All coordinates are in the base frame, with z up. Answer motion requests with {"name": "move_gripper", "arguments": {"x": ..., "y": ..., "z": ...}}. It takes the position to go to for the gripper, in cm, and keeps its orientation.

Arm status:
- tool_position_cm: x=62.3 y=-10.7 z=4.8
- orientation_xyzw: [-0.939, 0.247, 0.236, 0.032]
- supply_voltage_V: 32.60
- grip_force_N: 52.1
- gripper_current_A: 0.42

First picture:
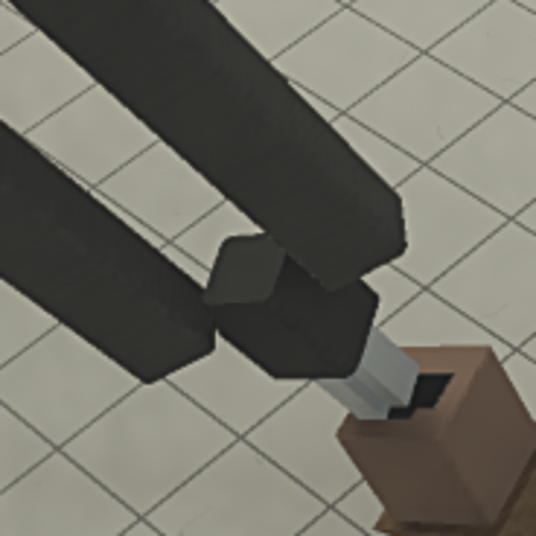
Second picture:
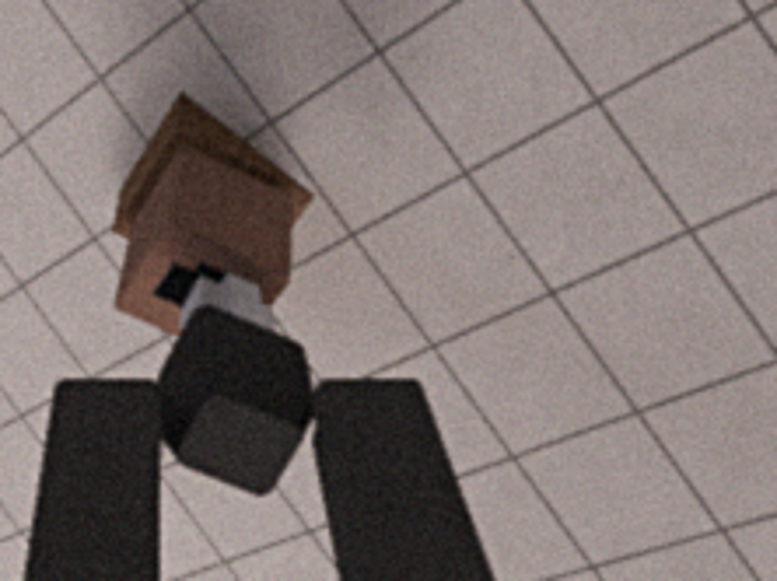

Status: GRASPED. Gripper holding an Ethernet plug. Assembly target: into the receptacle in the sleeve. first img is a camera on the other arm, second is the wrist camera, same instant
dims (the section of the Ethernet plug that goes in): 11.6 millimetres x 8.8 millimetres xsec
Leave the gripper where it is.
{"name": "move_gripper", "arguments": {"x": 62.3, "y": -10.7, "z": 4.8}}
